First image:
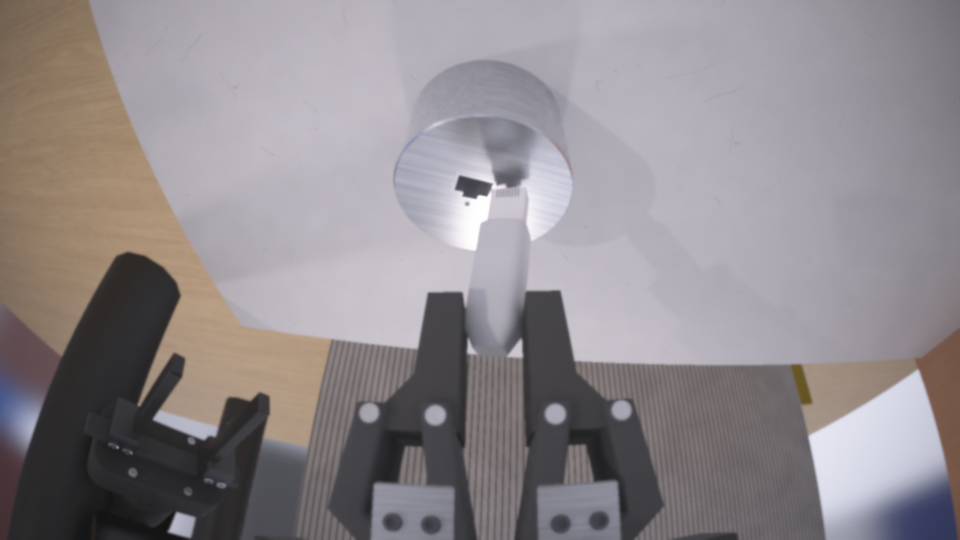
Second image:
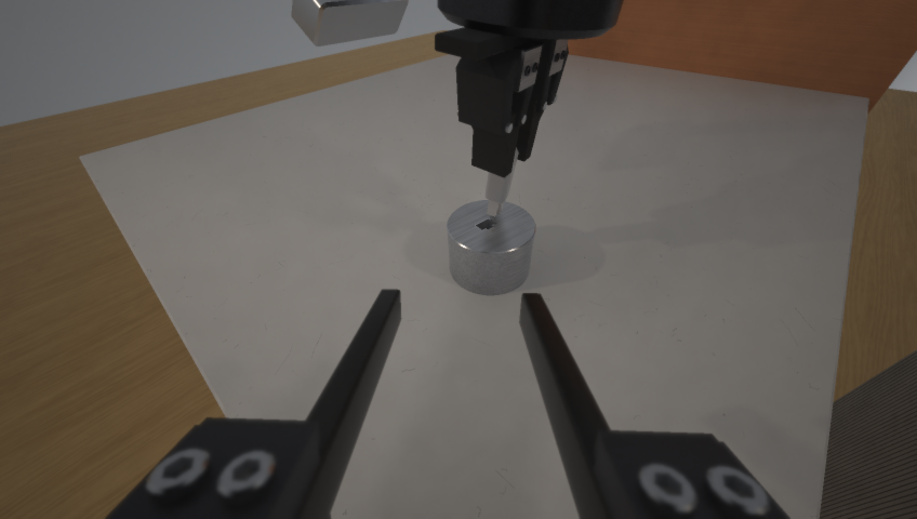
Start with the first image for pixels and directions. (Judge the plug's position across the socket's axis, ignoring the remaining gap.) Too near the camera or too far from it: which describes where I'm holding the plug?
Too near the camera.

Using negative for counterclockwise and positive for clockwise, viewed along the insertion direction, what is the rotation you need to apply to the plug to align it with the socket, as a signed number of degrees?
+29.2°

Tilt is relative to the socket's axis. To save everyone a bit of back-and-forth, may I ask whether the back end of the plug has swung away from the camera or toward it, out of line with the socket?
Away

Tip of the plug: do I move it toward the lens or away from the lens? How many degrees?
Away from the lens, 10.5°

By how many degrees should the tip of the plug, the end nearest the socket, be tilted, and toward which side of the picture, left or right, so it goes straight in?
5.5° to the left

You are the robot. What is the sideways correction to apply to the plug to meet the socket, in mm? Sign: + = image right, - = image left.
-12.4 mm

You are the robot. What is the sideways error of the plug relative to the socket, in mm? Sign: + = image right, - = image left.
+12.4 mm

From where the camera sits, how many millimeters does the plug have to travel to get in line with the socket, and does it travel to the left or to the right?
12.4 mm, to the left
